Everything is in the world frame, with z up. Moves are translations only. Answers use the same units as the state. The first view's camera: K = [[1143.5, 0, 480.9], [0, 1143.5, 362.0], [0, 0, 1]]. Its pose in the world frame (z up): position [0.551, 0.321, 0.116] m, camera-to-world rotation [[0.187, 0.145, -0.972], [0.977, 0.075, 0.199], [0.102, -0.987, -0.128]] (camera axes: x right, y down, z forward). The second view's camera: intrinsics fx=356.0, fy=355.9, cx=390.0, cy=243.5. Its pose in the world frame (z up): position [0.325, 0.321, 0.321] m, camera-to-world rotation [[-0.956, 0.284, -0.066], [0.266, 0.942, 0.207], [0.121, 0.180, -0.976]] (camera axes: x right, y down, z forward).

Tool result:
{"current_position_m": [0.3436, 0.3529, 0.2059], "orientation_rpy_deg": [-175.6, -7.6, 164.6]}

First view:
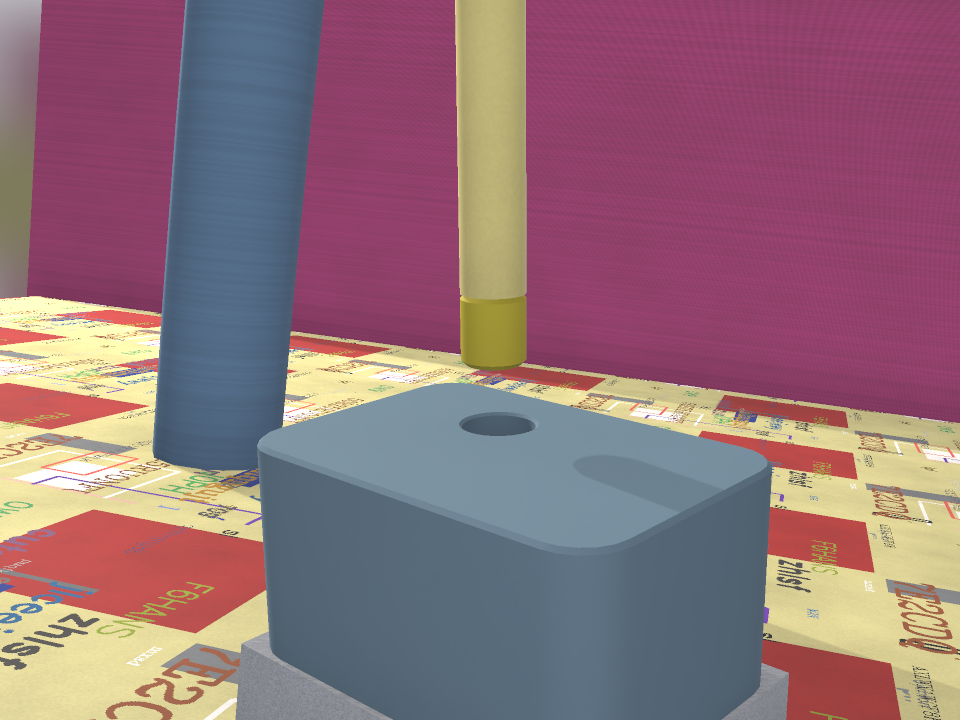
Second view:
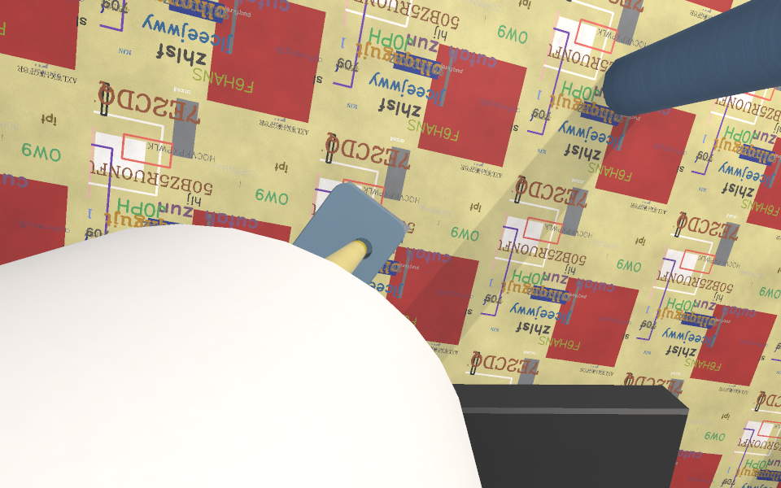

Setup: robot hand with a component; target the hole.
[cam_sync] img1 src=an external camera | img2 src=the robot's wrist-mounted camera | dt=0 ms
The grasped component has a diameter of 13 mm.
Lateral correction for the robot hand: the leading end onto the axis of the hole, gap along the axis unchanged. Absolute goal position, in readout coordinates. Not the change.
[0.3425, 0.3540, 0.2062]
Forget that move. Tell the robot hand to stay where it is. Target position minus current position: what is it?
[0.0000, 0.0000, 0.0000]
